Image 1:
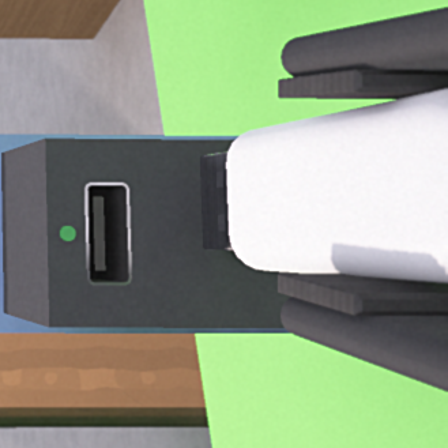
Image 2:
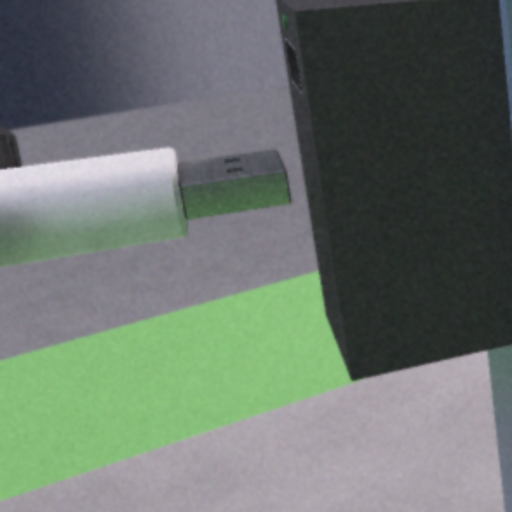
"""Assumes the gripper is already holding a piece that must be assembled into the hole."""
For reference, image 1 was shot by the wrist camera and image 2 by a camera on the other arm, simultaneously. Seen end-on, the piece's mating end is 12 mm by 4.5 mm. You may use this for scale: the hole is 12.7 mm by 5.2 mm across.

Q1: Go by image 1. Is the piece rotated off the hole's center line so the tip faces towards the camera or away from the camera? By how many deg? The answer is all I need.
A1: 0.0 degrees
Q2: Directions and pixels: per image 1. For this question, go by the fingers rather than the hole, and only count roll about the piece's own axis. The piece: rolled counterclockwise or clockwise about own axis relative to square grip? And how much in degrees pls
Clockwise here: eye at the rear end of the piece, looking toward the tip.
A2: Clockwise, 0.1 degrees
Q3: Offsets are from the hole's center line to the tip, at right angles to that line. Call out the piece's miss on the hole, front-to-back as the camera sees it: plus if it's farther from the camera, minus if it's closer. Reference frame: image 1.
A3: +13.3 mm
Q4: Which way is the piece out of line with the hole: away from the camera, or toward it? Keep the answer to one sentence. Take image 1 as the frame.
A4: It is out of line away from the camera.
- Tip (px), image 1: (217, 202)
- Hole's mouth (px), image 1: (108, 233)
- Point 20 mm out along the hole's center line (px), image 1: (169, 233)
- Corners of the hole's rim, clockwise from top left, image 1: (87, 184), (126, 185), (129, 282), (89, 282)
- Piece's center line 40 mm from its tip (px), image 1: (419, 188)
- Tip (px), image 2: (284, 175)
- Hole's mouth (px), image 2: (293, 65)
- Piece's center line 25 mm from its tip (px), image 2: (60, 208)
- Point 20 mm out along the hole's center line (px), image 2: (118, 83)
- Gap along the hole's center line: 3.5 mm
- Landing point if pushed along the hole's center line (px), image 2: (312, 171)
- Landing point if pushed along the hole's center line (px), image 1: (206, 203)
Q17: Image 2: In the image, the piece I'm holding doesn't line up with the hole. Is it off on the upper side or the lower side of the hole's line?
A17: lower
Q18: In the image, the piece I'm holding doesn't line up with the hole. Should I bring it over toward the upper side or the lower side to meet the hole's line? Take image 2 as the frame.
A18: upper
